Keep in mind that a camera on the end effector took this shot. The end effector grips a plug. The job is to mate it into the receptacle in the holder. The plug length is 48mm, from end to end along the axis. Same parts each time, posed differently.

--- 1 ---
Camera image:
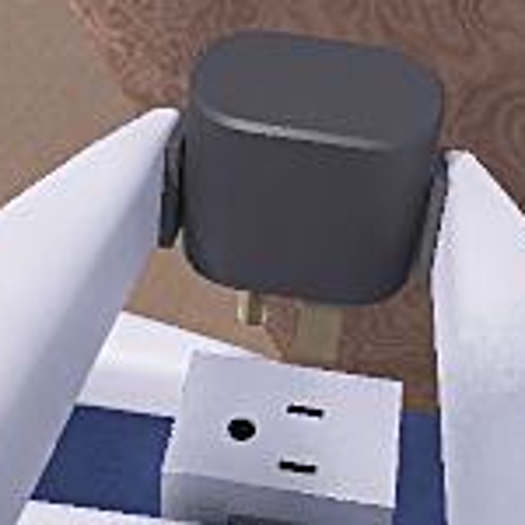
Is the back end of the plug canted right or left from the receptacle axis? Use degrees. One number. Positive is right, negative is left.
0

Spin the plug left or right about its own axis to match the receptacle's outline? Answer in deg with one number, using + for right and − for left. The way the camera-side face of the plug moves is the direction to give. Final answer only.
0

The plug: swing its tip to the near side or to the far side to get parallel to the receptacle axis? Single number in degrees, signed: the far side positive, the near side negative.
0

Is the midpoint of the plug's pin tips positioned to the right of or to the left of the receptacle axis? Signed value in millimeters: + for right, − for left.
0

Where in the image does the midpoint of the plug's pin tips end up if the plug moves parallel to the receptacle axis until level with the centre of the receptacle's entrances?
(273, 434)

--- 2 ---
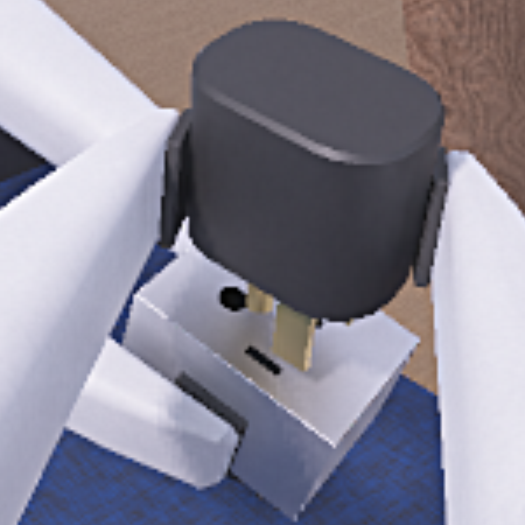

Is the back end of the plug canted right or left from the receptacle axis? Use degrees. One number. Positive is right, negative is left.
-11

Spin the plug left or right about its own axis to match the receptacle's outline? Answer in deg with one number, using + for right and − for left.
3

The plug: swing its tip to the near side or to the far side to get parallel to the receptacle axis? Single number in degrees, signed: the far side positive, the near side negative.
4

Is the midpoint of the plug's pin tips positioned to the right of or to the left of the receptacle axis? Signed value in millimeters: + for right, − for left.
4

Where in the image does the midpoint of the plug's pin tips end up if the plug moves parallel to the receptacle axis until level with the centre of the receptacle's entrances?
(282, 334)

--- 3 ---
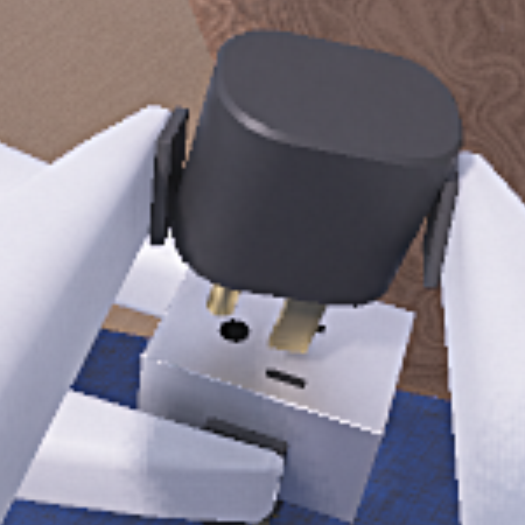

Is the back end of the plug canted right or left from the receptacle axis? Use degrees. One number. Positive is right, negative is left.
7

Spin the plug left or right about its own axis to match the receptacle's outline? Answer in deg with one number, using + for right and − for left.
-19

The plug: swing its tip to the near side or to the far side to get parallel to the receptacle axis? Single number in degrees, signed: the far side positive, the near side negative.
-1

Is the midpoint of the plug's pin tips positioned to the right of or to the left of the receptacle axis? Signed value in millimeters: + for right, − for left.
-3

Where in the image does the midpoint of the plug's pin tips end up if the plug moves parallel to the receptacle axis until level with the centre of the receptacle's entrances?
(249, 341)

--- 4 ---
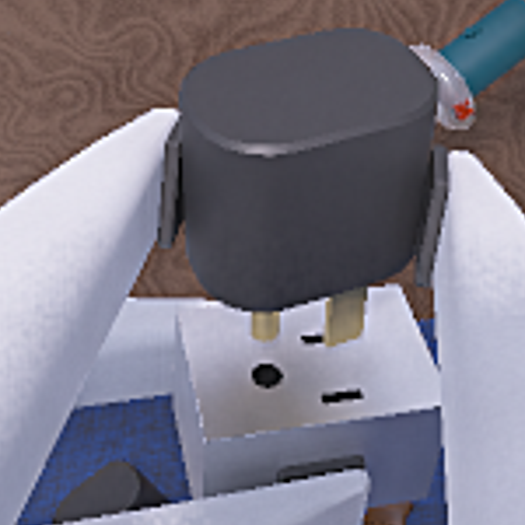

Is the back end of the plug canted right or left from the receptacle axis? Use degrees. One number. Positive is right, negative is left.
-3

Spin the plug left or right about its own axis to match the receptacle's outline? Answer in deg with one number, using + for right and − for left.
-10

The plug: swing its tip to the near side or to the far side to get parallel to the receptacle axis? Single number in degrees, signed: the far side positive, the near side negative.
-1

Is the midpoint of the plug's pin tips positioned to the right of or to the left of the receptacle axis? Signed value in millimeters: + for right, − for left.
-2

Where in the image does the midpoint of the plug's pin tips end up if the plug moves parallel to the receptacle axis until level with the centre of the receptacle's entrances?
(293, 351)

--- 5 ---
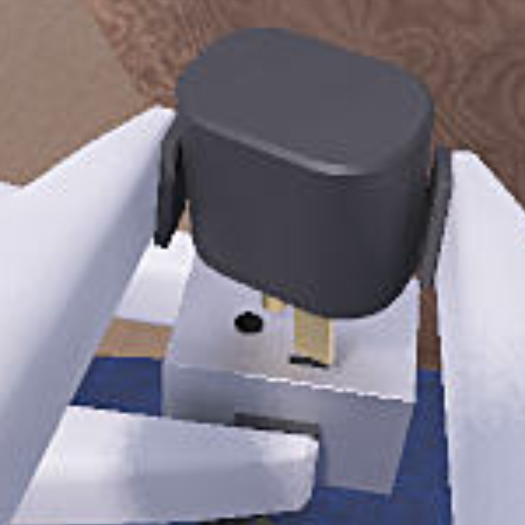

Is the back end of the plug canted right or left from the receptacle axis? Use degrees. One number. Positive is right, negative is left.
-6

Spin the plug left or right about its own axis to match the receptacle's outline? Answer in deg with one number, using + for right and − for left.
23

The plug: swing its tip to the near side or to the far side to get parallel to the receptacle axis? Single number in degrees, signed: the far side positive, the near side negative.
-5

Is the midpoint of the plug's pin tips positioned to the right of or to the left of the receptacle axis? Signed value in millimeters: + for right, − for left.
3

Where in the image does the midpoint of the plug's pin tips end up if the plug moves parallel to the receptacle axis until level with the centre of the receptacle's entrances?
(302, 335)

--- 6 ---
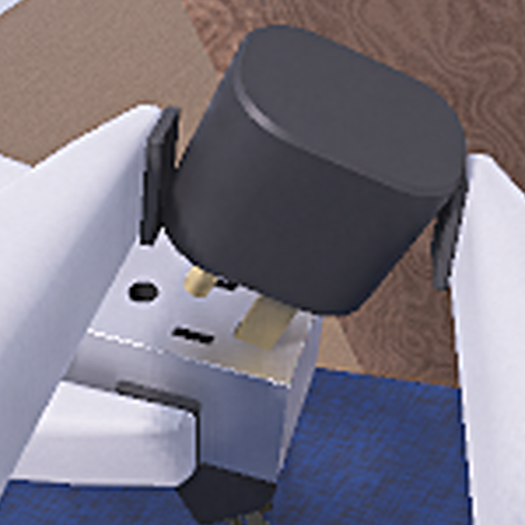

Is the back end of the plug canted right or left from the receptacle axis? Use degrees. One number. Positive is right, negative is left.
18

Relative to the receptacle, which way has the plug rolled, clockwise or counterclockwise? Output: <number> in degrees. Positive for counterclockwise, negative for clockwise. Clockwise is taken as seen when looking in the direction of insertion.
8

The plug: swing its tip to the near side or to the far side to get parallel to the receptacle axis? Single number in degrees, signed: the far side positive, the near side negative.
-7

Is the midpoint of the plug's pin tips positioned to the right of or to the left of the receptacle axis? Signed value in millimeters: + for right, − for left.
9

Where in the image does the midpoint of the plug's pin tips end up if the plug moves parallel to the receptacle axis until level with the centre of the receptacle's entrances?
(227, 313)

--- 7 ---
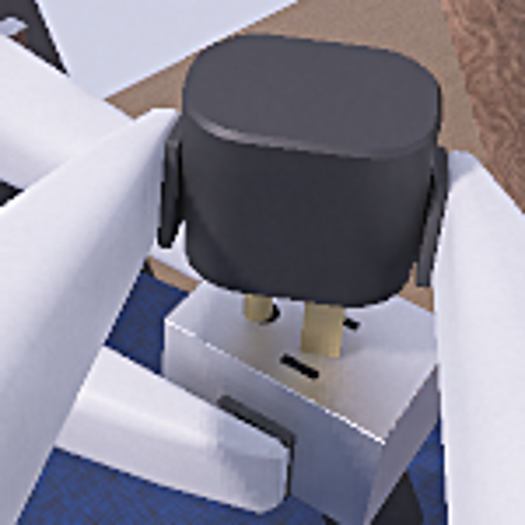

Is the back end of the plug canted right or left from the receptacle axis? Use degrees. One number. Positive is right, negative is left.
-1

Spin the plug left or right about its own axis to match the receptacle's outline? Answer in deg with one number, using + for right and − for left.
-25

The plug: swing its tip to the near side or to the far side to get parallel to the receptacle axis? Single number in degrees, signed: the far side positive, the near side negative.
-2

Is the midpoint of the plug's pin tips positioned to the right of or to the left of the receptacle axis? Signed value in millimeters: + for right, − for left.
0

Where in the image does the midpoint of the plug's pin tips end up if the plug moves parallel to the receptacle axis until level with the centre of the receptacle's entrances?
(292, 319)

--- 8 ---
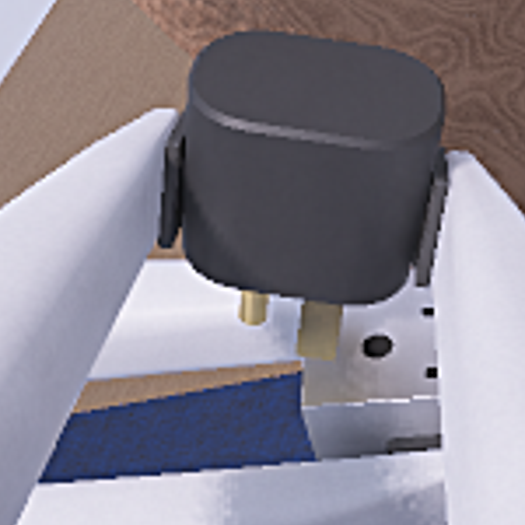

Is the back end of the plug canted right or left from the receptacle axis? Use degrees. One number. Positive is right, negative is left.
16

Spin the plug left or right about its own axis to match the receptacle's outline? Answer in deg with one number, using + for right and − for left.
4

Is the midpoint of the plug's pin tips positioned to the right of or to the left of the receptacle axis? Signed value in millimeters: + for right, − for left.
-19

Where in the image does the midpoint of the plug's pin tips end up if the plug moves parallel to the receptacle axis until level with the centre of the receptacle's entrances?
(294, 344)
